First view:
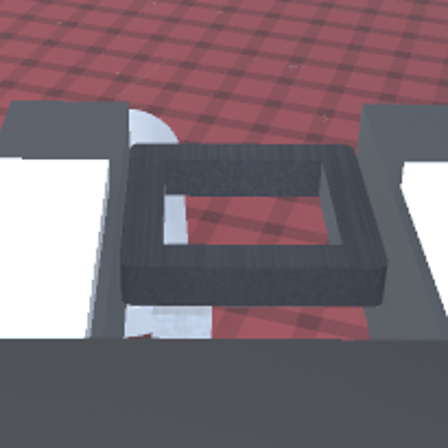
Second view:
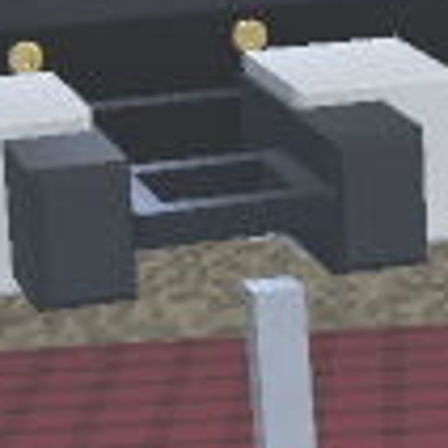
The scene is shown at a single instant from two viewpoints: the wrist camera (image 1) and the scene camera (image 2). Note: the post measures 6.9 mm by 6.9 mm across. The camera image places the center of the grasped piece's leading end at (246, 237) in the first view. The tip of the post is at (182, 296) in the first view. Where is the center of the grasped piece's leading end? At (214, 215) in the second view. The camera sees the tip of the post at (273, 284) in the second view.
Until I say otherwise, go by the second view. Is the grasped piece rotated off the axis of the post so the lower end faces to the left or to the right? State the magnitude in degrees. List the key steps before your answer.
Lower end at (214, 215)
10 mm back along its center line: (210, 143)
If it were straight, that would be at (209, 143)
The difference has a component of 1.6 px to the right
At about 7.46 px/mm, that's 1.6 / 7.46 = 0.2 mm
Its tail end leans asin(0.2 / 10) = 1° that way, so its lower end points to the left
Answer: left, 1°

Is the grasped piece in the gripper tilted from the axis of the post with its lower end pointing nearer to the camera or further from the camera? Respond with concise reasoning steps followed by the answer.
If it were straight, the grasped piece would be seen about 78° from end-on
It's seen about 75° from end-on
Its tail end leans 78 - 75 = 3° nearer to the camera, so its lower end points further from the camera
Answer: further
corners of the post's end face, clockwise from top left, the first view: (154, 278), (212, 279), (211, 316), (152, 314)
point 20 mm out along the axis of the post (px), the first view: (185, 150)
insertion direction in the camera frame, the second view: [0.06, 0.98, 0.20]
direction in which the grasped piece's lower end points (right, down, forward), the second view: [0.04, 0.97, 0.25]
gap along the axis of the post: 10.0 mm
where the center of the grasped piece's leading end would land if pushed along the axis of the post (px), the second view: (220, 287)
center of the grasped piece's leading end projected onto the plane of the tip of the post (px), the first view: (241, 307)

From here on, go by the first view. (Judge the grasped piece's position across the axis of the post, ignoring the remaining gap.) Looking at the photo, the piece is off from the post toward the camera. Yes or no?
Yes
